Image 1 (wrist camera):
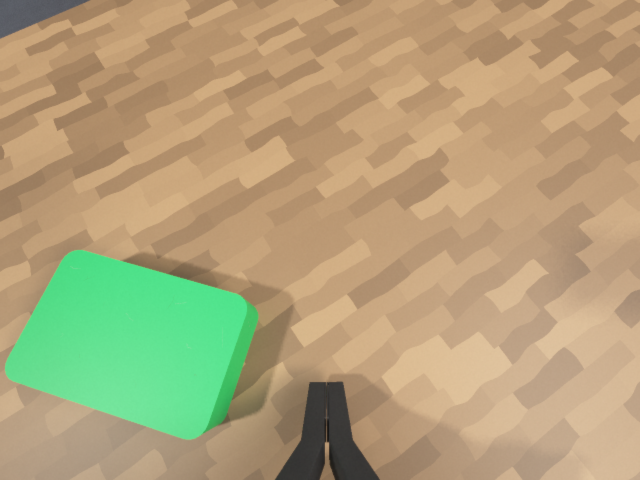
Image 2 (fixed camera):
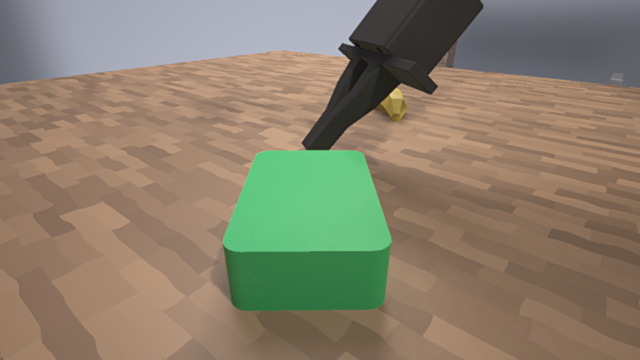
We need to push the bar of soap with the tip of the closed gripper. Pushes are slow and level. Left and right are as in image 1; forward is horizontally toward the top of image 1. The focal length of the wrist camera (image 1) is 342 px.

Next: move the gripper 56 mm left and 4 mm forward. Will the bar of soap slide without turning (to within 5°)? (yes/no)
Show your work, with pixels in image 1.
The push goes from (326, 393) to (201, 382).
In image 1, it goes mostly left.
The center of mass is at (144, 338).
The push's line passes below the center of mass.
Pushing left, below the center of mass, turns it clockwise.
Answer: no

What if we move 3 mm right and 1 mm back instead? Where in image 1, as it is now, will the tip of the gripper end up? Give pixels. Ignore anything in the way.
(332, 397)

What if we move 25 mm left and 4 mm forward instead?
(269, 384)
